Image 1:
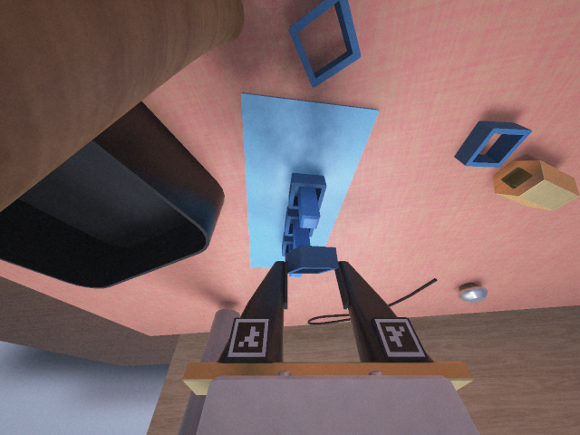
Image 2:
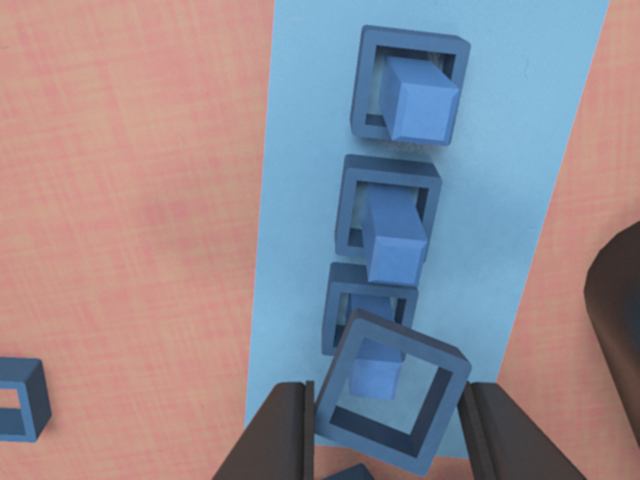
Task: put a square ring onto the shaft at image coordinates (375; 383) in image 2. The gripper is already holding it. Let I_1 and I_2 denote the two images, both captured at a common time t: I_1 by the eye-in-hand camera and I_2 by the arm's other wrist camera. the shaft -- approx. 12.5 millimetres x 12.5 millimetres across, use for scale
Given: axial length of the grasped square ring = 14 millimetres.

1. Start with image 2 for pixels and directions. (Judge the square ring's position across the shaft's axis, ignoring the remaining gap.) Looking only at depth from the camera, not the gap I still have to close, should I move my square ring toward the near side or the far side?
Toward the far side.

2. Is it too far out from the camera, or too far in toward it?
Too far in toward the camera, 12.4 mm.

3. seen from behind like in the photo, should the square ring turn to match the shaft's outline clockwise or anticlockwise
anticlockwise

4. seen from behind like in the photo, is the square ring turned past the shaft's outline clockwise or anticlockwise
clockwise

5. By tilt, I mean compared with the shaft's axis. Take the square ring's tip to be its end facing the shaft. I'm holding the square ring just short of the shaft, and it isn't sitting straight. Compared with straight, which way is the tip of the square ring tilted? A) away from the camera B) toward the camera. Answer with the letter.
A

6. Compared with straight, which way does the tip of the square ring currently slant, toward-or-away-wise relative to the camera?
Away from the camera

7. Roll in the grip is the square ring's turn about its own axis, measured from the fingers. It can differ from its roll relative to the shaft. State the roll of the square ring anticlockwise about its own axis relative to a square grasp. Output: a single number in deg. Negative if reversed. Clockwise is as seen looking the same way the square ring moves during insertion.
-21

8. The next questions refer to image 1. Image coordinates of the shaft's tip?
[310, 223]

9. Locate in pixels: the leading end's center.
[309, 251]

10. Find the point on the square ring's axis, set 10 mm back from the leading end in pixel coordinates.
[310, 265]

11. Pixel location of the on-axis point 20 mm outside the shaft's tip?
[312, 246]

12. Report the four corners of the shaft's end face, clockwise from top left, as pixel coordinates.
[304, 218], [318, 219], [315, 228], [302, 227]

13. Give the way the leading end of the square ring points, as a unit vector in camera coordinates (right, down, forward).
[-0.04, -0.92, 0.39]

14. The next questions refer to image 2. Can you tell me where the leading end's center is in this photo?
[386, 379]

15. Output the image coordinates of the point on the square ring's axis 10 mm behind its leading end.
[389, 392]

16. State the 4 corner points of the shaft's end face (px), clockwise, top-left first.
[360, 367], [396, 371], [390, 399], [355, 395]

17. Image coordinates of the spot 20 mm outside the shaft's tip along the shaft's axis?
[382, 437]

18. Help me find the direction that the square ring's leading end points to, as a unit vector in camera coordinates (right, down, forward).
[0.04, -0.07, 1.00]

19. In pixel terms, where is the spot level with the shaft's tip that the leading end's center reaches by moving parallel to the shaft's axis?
[381, 344]

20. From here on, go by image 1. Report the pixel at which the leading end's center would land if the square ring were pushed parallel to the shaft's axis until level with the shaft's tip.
[307, 235]

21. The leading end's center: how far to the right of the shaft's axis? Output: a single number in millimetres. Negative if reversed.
-2.7
